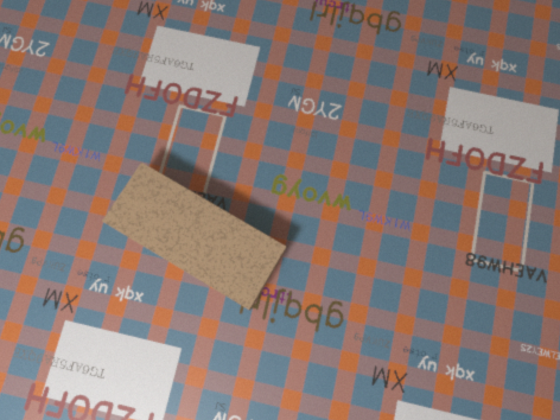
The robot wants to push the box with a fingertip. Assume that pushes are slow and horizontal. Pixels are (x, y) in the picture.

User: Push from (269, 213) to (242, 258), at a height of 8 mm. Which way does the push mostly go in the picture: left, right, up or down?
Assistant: down

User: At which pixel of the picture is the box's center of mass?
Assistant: (196, 236)

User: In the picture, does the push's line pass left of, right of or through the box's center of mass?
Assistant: Right of it

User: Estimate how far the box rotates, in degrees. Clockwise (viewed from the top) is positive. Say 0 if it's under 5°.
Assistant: 24
